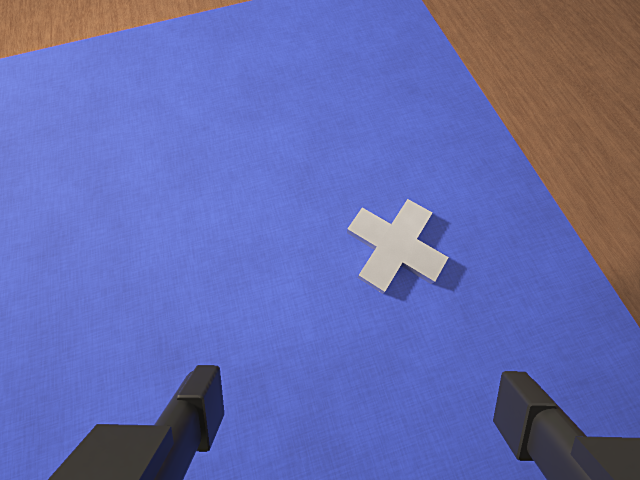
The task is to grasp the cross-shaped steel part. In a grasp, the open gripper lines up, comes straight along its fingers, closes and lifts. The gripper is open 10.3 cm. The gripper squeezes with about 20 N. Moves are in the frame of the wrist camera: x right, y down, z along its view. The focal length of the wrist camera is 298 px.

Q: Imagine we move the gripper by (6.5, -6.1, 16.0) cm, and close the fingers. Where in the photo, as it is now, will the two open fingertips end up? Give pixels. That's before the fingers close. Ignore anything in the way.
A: (350, 236) and (463, 237)

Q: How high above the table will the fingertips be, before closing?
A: 1.5 cm

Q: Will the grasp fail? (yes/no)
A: yes
